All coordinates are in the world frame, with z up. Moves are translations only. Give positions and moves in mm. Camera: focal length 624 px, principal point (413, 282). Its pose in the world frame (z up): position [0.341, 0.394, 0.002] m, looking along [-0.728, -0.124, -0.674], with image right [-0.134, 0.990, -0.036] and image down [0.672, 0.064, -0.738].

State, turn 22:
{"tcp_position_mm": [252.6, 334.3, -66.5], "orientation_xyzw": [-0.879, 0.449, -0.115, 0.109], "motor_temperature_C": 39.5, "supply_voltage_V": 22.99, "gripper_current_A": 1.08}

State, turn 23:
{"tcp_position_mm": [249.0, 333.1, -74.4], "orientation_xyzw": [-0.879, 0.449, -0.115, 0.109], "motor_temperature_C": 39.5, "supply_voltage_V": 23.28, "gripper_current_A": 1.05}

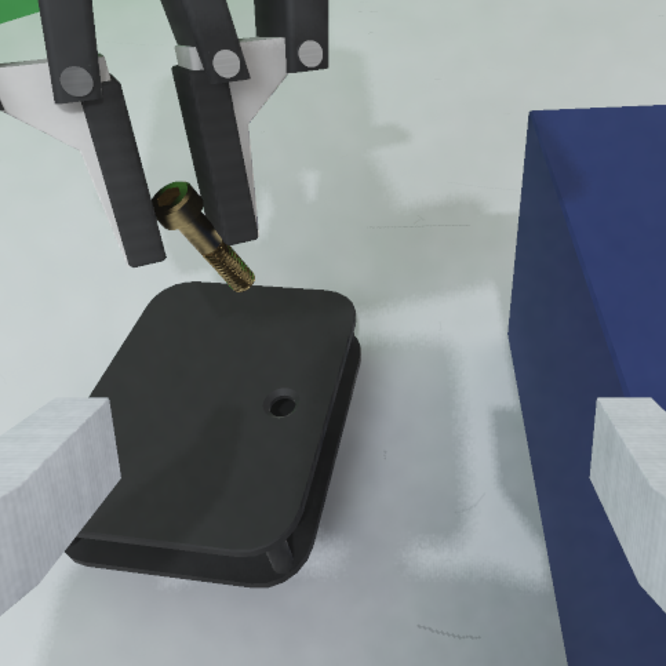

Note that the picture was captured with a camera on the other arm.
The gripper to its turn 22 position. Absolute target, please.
[252.6, 334.3, -66.5]
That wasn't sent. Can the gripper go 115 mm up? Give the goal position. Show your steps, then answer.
Now at [249.0, 333.1, -74.4]
Move by [0.0, 0.0, 115.0]
x: 249.0 + 0.0 = 249.0
y: 333.1 + 0.0 = 333.1
z: -74.4 + 115.0 = 40.6
So: [249.0, 333.1, 40.6]
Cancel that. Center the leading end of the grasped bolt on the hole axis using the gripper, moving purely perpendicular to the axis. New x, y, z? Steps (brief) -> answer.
Now at [249.0, 333.1, -74.4]
Move by [5.3, 3.4, 0.0]
x: 249.0 + 5.3 = 254.3
y: 333.1 + 3.4 = 336.5
z: -74.4 + 0.0 = -74.4
So: [254.3, 336.5, -74.4]
